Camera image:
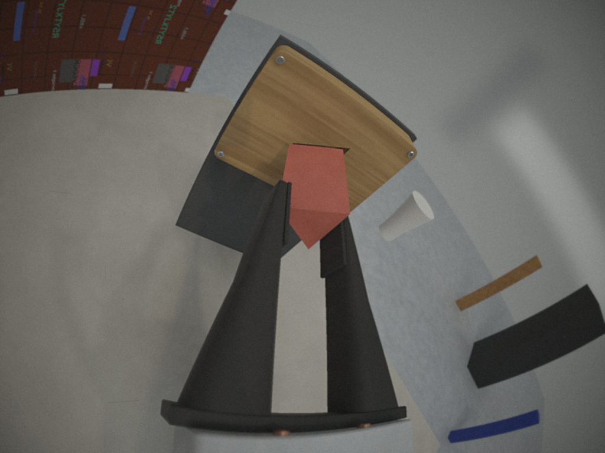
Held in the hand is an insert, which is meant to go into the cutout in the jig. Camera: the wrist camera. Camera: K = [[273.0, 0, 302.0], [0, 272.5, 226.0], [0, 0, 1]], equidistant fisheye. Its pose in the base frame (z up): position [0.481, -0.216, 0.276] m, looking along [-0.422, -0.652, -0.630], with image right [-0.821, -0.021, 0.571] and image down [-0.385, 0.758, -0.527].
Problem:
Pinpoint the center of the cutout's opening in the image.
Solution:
x=319, y=159
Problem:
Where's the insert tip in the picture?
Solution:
x=314, y=159
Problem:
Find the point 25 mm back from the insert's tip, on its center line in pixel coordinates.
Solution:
x=313, y=181
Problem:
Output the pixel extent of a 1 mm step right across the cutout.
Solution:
1.4
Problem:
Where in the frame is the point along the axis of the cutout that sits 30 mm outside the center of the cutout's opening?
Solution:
x=320, y=186
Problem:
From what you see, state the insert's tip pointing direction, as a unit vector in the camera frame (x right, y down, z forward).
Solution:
[0.06, -0.73, 0.68]
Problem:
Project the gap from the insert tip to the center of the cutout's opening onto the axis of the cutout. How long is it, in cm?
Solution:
1.11 cm
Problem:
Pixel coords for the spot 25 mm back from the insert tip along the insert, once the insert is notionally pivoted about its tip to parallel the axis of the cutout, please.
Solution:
x=315, y=183
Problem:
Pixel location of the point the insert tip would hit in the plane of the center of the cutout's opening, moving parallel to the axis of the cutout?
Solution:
x=314, y=150
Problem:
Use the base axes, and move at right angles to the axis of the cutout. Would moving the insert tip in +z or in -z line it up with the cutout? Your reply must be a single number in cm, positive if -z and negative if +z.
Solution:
0.40
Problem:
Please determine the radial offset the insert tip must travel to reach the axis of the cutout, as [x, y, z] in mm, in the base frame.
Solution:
[-7.4, 0.0, -4.0]
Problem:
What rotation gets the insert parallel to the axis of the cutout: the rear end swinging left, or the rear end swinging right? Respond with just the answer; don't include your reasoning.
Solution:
Right
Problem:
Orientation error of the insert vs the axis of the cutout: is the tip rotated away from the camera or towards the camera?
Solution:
Away
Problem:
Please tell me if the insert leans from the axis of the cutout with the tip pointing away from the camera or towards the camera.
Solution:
Away
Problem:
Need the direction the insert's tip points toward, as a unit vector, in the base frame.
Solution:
[-0.05, -1.00, -0.01]
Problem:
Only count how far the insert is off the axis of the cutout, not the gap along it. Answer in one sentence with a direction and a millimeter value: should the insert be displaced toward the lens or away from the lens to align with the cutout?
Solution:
It should be displaced 7.8 mm away from the lens.
